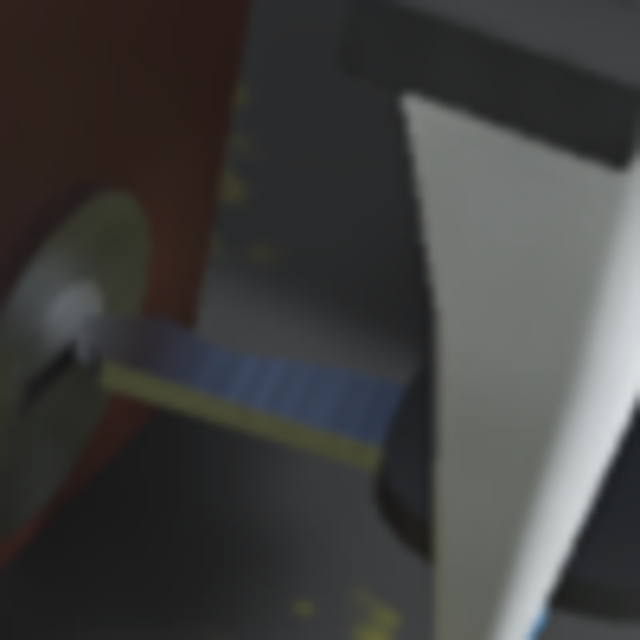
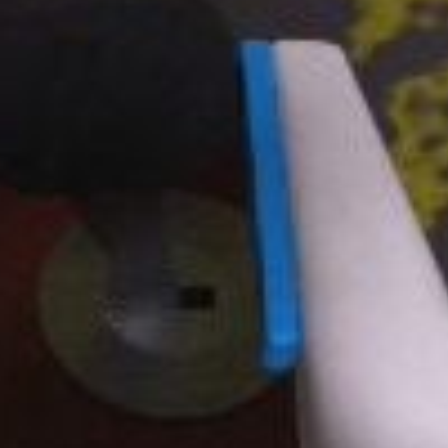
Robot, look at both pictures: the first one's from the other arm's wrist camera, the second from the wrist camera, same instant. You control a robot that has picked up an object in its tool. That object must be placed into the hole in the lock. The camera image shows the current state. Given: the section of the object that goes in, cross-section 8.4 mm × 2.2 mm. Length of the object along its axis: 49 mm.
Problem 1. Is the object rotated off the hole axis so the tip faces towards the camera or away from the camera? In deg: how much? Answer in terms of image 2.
Away, 2°
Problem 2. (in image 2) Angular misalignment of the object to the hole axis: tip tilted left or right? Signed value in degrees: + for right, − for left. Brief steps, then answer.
Tip at (143, 312)
30 mm back along its center line: (101, 140)
If it were straight, that would be at (167, 137)
The difference has a component of 64.7 px left
At about 11.26 px/mm, that's 64.7 / 11.26 = 5.7 mm
Its tail end leans asin(5.7 / 30) = 11° that way, so its tip points right
Answer: 11
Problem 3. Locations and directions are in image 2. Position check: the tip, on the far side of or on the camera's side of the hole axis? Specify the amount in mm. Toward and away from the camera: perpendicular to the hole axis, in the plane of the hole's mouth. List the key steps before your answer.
Image 2: tip at (143, 312), hole at (172, 298)
Image 1: tip at (81, 331), hole at (52, 370)
Let g be the gap along the axis, d the offset away from image 2's camera, and s the offset to the right in image 2
s ≈ -2.8 mm
In image 2 it looks -1.9 mm out along the axis: 0.53 g + 0.85 d + 0.01 s = -1.9
In image 1 it looks 0.8 mm out along the axis: 0.94 g + 0.17 d - 0.3 s = 0.8
Solving: g = 0.4 mm, d = -2.5 mm
Answer: Camera's side, 2.5 mm
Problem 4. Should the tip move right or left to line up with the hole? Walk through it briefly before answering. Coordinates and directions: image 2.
Tip at (143, 312), hole at (172, 298)
Gap along the axis ≈ 0.4 mm
Pushed straight in, it lands at (143, 314)
Its miss has a component of 26.3 px left
Scale that way ≈ 9.37 px/mm
Offset = 26.3 / 9.37 = 2.8 mm
Answer: Right
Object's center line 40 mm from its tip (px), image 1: (608, 493)
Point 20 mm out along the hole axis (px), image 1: (290, 479)
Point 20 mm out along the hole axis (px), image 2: (190, 188)
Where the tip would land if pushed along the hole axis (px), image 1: (77, 329)
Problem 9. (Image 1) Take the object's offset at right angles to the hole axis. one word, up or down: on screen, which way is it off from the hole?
up
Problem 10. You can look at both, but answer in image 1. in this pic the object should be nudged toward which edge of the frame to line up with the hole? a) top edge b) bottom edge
b
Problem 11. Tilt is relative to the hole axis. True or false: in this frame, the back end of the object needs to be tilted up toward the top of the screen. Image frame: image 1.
False
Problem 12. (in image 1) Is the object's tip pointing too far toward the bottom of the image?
Yes
